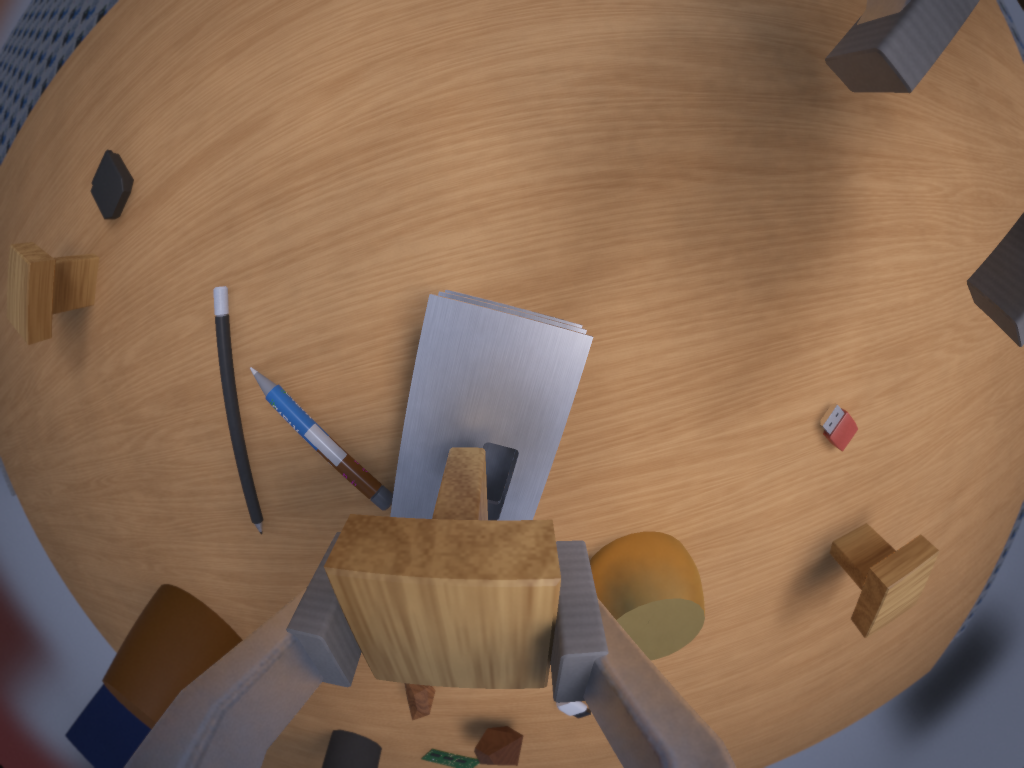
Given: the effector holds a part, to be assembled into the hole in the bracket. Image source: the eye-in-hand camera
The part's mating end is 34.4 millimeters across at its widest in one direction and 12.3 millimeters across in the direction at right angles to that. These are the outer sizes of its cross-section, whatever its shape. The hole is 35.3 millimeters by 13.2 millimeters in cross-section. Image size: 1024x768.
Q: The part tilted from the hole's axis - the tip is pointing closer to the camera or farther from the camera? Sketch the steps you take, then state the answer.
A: Tip at (469, 489)
50 mm back along its center line: (454, 596)
If it were straight, that would be at (445, 588)
The difference has a component of 6.8 px farther from the camera
At about 2.49 px/mm, that's 6.8 / 2.49 = 2.7 mm
Its rear end leans asin(2.7 / 50) = 3° that way, so its tip points closer to the camera
Final answer: Closer
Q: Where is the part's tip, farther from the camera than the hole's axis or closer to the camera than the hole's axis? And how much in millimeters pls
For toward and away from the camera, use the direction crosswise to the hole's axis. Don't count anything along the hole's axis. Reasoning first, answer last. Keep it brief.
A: Tip at (469, 489), hole at (491, 485)
Gap along the axis ≈ 7.8 mm
Pushed straight in, it lands at (472, 478)
Its miss has a component of 3.7 px closer to the camera
Scale that way ≈ 2.24 px/mm
Offset = 3.7 / 2.24 = 1.7 mm
Final answer: Closer, 1.7 mm
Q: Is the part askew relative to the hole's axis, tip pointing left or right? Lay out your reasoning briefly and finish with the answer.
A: Tip at (469, 489)
50 mm back along its center line: (454, 596)
If it were straight, that would be at (445, 588)
The difference has a component of 11.2 px right
At about 3.91 px/mm, that's 11.2 / 3.91 = 2.9 mm
Its rear end leans asin(2.9 / 50) = 3° that way, so its tip points left
Final answer: Left
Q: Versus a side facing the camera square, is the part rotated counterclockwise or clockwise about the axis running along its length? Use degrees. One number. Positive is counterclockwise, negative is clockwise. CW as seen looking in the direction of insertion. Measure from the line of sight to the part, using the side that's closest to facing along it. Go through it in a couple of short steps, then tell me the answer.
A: Across its tip, its midline runs from (452, 488) to (486, 489)
Square to the camera, that would run from (452, 486) to (486, 491)
So it's rolled about 10° counterclockwise
Final answer: 10
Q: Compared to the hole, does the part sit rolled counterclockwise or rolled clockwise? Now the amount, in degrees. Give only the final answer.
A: Counterclockwise, 15 degrees
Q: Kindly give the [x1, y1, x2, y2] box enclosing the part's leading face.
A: [449, 447, 488, 525]
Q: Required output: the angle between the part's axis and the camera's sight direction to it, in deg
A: 36 degrees
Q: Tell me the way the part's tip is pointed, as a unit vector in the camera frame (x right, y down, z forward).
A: [-0.01, -0.33, 0.94]
